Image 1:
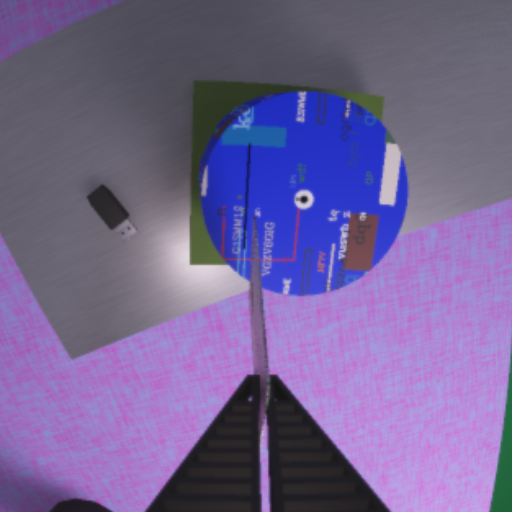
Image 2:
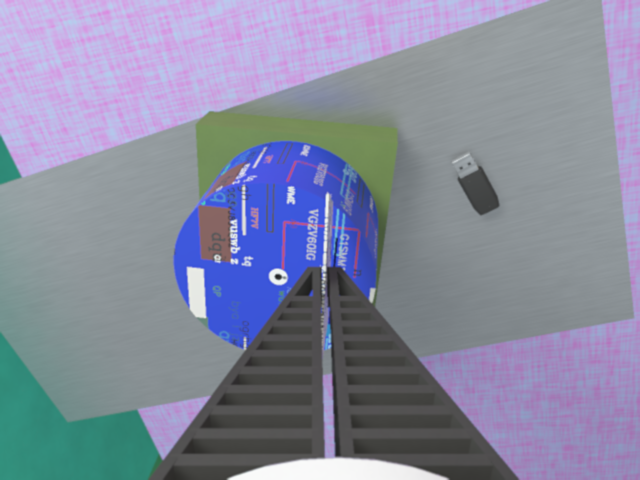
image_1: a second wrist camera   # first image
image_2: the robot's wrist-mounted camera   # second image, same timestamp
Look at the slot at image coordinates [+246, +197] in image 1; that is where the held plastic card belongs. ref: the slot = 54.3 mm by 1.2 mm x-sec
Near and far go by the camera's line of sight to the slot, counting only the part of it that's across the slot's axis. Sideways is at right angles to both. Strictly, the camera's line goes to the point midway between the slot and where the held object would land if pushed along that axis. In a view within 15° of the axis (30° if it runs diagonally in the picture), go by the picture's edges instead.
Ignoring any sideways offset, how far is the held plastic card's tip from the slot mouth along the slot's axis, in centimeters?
1.9 cm

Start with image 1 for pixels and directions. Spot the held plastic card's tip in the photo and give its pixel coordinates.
(251, 257)

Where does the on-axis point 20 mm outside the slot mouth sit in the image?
(251, 205)

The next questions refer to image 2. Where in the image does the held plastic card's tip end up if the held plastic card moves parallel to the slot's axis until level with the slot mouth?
(333, 240)

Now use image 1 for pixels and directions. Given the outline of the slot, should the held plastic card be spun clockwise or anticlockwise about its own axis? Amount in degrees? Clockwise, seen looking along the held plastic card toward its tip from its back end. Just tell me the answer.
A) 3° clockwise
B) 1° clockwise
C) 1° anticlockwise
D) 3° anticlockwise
A

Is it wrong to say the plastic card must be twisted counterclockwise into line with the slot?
Yes

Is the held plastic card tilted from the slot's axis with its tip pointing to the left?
No

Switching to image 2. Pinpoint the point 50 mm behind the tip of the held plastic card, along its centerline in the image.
(327, 269)

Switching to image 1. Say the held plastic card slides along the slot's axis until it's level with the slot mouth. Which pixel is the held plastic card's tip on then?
(247, 245)

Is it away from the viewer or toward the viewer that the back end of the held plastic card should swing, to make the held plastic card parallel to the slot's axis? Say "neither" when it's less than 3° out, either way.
Toward

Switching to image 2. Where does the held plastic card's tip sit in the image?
(329, 260)

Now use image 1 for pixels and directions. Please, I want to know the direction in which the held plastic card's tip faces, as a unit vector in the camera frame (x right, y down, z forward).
[-0.05, -0.83, 0.55]

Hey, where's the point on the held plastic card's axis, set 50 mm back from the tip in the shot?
(258, 344)

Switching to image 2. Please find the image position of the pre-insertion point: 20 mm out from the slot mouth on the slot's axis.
(329, 305)

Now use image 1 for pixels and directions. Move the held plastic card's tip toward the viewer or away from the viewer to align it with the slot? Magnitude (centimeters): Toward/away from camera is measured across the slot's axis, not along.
Toward, 2.3 cm

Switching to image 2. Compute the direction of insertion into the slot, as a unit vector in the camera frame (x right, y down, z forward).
[0.12, -0.49, 0.86]

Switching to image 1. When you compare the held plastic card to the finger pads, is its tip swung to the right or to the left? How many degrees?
Left, 3°

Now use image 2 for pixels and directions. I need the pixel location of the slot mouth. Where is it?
(332, 283)
